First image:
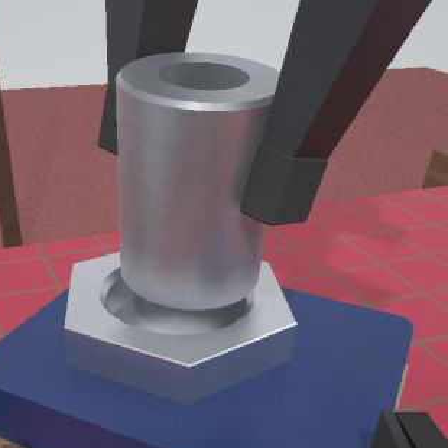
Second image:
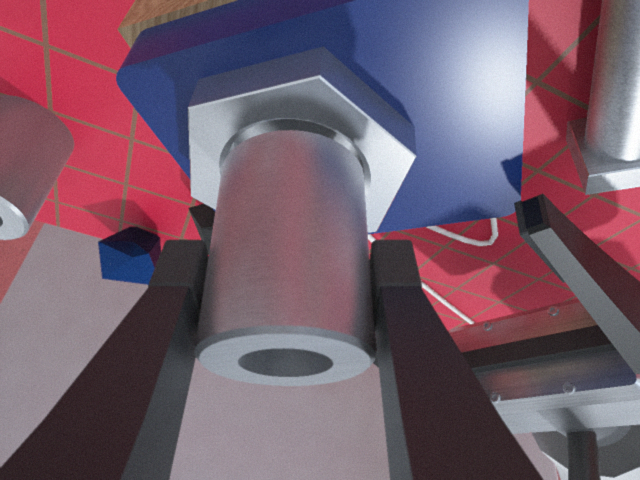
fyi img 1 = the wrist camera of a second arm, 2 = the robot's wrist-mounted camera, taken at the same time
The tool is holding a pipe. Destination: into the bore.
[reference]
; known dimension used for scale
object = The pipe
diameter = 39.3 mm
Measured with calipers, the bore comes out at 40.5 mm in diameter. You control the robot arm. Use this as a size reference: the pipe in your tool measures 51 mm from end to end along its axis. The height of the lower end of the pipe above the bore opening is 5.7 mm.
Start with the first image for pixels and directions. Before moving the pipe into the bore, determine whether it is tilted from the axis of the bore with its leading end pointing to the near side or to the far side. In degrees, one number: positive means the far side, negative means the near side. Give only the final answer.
6
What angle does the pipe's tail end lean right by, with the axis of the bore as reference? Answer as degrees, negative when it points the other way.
1
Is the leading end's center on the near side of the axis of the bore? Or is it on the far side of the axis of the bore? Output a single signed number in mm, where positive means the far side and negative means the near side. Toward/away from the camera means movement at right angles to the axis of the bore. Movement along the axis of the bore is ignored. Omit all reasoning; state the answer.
3.3
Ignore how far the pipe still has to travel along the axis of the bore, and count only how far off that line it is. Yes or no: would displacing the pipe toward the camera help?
Yes
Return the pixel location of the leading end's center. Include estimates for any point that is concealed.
(189, 268)
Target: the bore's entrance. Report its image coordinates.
(177, 291)
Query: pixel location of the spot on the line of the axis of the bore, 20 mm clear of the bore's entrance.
(179, 224)
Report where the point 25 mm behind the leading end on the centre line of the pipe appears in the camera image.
(195, 184)
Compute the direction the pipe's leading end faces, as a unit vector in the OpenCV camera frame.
[-0.04, 0.74, 0.68]
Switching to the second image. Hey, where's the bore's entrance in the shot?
(294, 178)
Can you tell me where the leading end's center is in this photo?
(293, 182)
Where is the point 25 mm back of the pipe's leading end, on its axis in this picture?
(290, 260)
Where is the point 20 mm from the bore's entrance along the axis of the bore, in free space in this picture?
(286, 233)
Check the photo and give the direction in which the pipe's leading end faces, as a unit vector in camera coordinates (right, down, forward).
[0.00, -0.85, 0.53]
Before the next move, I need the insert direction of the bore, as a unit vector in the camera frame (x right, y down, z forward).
[0.07, -0.81, 0.58]
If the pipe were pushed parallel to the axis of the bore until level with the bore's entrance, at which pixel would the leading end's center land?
(295, 167)
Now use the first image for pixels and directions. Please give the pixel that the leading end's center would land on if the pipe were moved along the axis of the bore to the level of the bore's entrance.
(188, 286)
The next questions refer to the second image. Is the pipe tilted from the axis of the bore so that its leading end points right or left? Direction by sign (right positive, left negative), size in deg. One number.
-5
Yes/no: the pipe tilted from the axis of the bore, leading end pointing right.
no
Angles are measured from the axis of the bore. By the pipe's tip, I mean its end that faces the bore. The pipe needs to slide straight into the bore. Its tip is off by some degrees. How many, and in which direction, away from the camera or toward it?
3 degrees, toward the camera.
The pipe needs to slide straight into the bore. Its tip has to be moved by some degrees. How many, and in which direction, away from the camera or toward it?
3 degrees, away from the camera.
